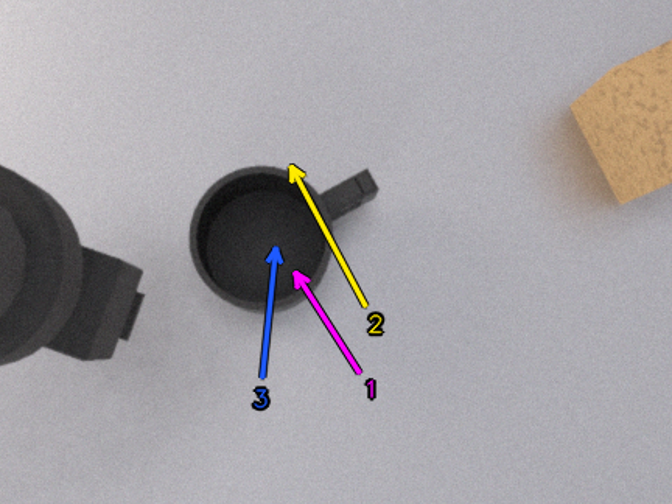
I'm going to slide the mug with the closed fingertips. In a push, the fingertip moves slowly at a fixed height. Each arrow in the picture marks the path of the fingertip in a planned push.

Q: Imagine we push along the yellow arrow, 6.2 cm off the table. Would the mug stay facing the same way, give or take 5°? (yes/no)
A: no
